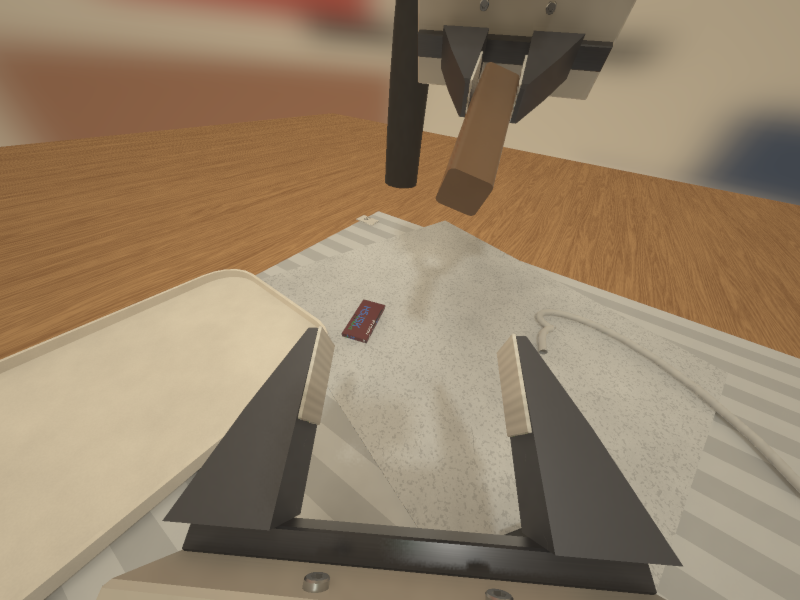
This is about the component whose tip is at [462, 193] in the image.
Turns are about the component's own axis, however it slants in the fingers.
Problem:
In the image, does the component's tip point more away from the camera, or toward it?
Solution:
Toward

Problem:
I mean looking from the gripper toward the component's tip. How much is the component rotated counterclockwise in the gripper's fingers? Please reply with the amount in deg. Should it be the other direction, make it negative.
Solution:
16

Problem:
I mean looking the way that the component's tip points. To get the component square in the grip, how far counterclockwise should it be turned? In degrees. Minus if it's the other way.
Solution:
-16

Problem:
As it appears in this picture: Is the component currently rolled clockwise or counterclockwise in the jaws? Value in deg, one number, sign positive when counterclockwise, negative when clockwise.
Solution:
-16
